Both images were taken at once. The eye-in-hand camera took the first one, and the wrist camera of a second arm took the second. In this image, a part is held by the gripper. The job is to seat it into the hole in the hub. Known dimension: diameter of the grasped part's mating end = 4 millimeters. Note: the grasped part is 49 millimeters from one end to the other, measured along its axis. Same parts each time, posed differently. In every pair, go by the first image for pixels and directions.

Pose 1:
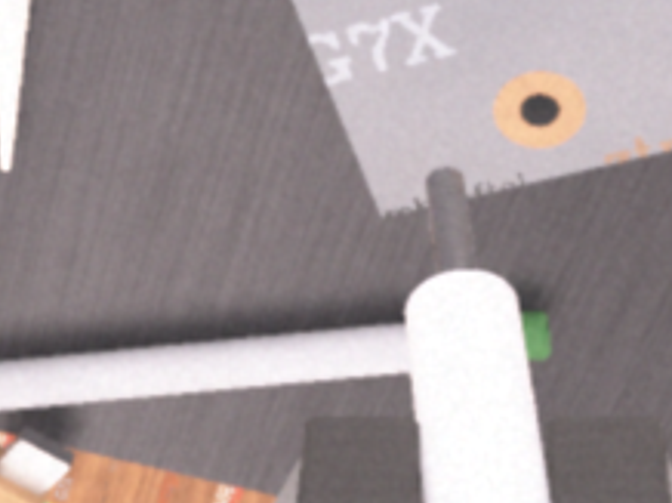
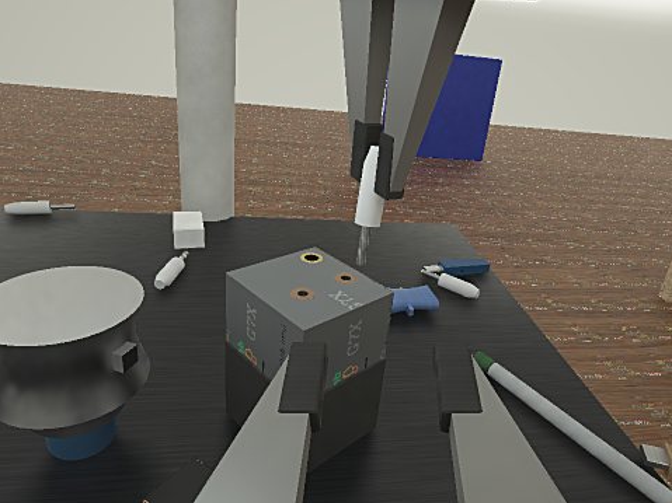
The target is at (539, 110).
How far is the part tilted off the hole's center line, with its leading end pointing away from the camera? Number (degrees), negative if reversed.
-7.2
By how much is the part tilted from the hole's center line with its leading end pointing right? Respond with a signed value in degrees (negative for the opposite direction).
-6.2

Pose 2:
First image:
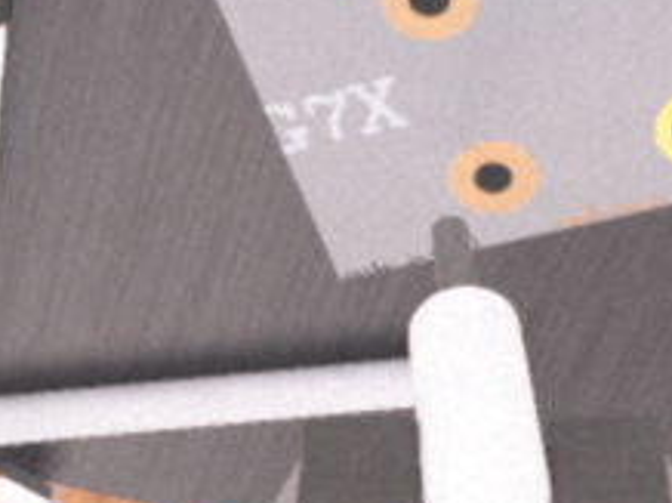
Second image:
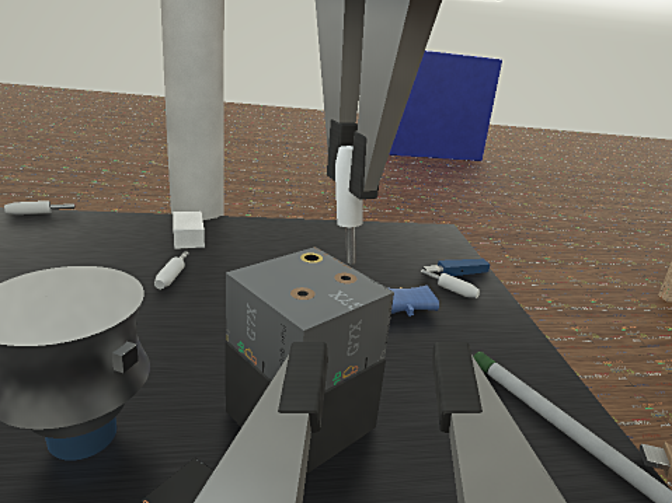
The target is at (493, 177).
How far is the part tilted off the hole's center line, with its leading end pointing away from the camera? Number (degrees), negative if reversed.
4.9
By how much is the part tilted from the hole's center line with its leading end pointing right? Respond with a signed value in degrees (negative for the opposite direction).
-5.5

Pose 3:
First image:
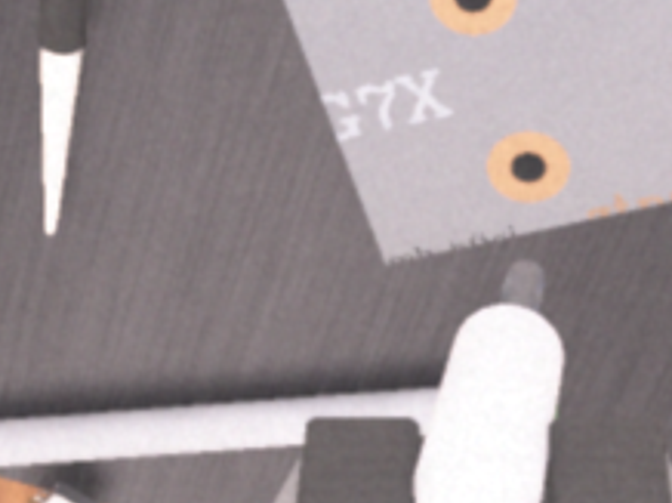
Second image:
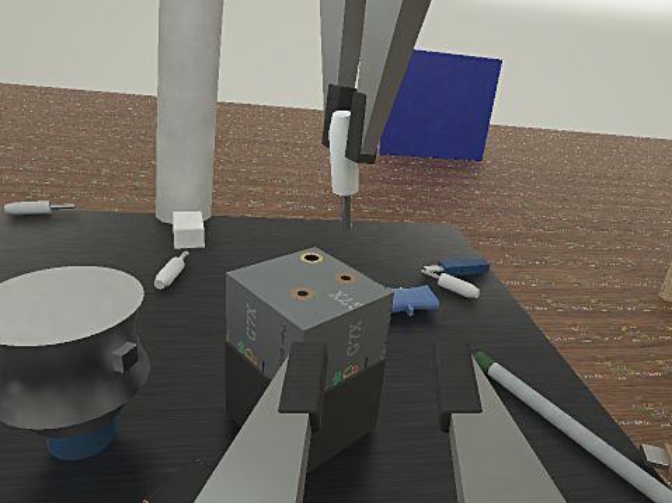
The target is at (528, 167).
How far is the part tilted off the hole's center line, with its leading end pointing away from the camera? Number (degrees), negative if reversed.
10.5
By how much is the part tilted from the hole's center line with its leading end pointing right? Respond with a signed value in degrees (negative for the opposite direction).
5.1
